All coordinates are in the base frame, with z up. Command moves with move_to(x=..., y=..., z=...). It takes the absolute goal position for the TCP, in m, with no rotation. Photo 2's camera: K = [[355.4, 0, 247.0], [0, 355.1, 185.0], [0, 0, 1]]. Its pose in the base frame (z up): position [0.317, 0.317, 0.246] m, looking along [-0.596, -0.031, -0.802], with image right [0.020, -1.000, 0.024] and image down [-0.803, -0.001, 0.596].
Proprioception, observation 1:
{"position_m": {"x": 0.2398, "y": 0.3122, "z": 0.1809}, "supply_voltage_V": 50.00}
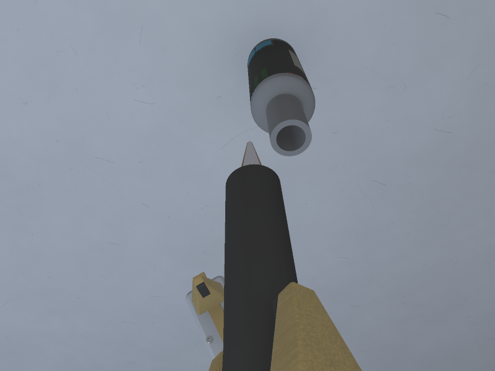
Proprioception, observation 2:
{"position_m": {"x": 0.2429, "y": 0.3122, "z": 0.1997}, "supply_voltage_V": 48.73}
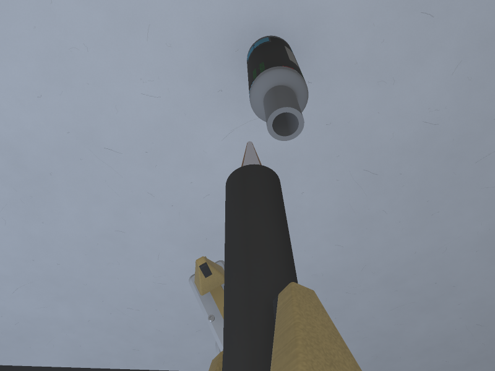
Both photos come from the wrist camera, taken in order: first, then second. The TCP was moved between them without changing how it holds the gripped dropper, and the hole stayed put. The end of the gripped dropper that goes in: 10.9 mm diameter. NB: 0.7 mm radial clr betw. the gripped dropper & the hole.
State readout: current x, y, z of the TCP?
{"x": 0.2429, "y": 0.3122, "z": 0.1997}
